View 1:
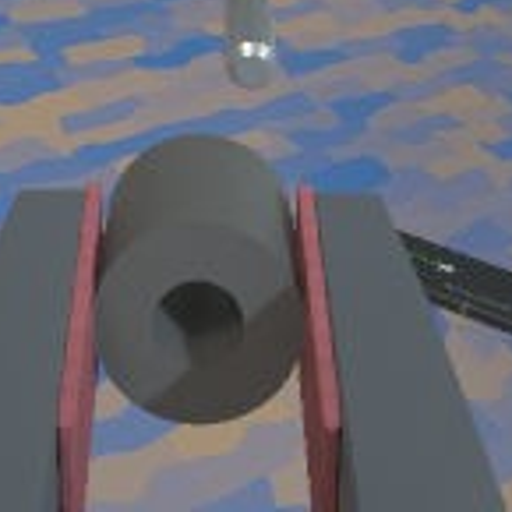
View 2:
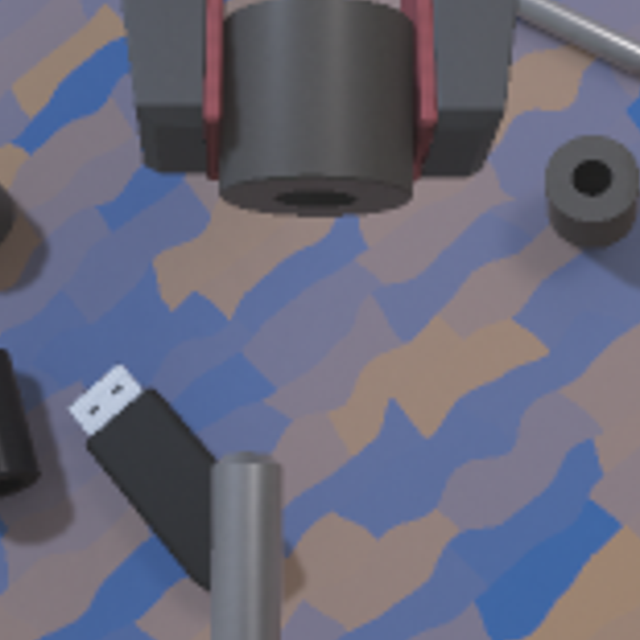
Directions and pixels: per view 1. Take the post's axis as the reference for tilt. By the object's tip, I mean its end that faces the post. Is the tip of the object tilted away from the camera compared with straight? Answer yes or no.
yes
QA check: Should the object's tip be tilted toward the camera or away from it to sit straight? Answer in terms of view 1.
The tip should be tilted 6° toward the camera.
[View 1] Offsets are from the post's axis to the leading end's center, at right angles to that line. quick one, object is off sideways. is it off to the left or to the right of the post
to the left
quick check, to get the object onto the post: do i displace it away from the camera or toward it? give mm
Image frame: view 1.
toward the camera, 2.8 mm
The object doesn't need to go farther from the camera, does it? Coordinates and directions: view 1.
No, it doesn't.
